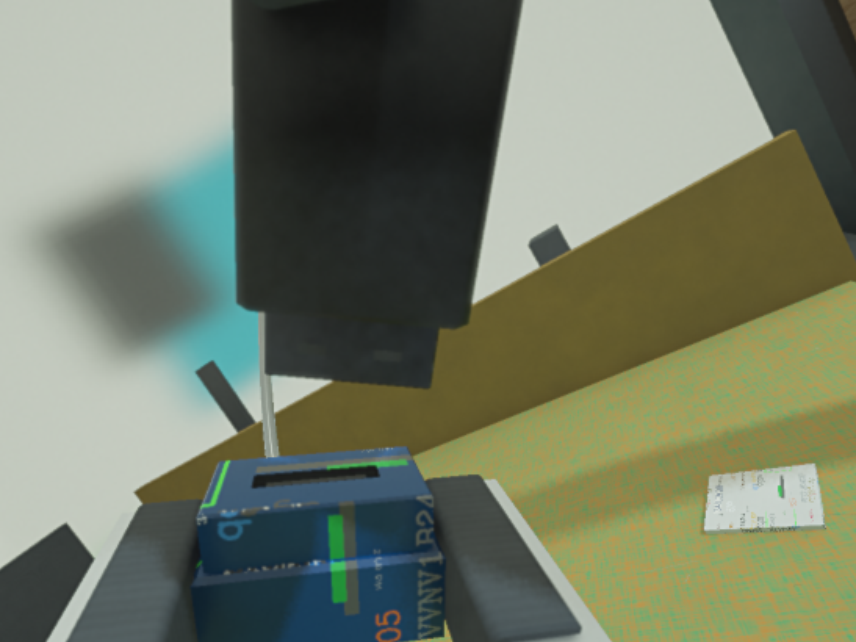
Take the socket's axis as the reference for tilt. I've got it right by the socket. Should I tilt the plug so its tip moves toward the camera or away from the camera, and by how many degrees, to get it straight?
Tip toward the camera, 7.7°
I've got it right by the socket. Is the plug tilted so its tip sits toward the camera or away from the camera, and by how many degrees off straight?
Tip away from the camera, 7.7°
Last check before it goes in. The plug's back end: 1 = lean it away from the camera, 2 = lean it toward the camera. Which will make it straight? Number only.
1
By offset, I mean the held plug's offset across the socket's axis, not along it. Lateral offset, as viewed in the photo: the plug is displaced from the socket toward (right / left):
Right
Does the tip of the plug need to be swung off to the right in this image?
Yes.
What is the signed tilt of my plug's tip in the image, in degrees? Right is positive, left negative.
-5.7°
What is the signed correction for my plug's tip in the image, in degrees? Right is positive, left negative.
5.7°
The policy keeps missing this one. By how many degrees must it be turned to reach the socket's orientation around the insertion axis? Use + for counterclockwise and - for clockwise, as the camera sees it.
8.6°
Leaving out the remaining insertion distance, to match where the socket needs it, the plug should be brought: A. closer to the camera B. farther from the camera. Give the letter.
B
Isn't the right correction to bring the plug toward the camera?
No
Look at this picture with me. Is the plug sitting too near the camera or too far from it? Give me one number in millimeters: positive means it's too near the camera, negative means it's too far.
+13 mm
